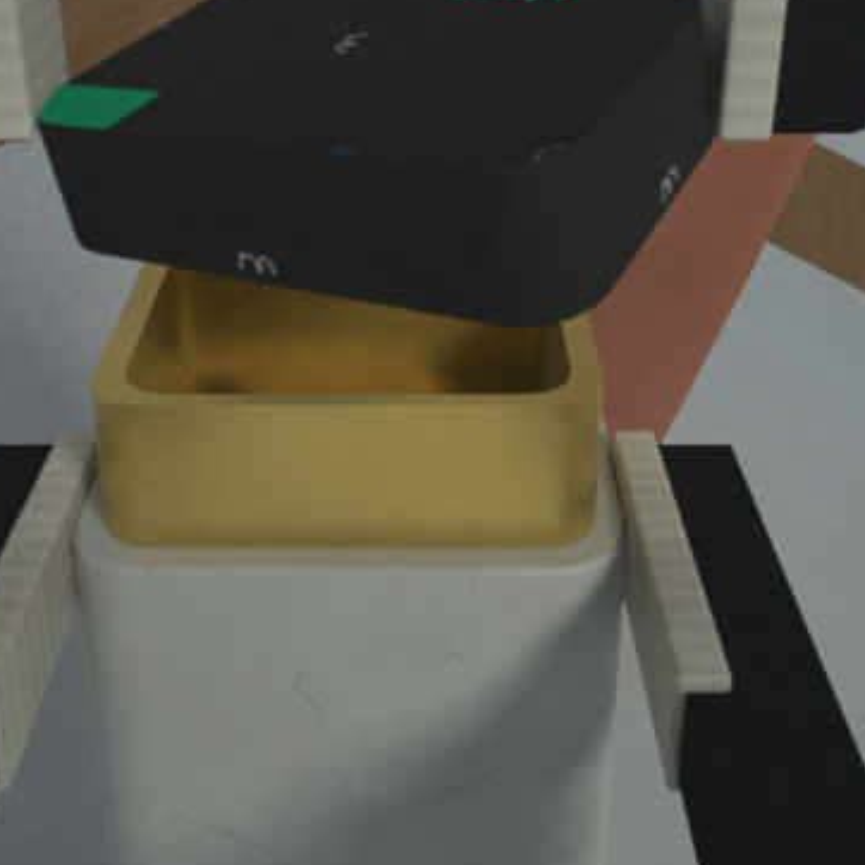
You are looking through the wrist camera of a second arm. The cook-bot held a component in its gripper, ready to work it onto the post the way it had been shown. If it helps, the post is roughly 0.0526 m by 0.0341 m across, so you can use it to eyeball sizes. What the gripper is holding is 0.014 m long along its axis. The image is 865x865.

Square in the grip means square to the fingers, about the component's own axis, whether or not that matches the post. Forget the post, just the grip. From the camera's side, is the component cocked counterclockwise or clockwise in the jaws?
clockwise
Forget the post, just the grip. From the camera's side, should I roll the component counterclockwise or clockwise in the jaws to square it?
counterclockwise
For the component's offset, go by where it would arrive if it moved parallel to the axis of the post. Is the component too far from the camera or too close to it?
Too close to the camera, by 13 mm.
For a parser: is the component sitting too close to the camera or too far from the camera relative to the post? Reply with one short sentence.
It is too close to the camera.
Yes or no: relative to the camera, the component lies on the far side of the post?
No
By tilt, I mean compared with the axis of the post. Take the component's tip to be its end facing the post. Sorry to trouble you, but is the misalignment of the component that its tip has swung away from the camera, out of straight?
Yes
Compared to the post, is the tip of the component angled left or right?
Right.
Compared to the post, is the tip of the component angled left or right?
Right.
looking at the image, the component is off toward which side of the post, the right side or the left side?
the right side
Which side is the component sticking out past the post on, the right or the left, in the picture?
right
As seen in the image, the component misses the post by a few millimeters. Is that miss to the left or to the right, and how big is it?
To the right, 4 mm
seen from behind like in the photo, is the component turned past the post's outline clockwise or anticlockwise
clockwise
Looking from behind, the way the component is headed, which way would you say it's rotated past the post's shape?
Clockwise.
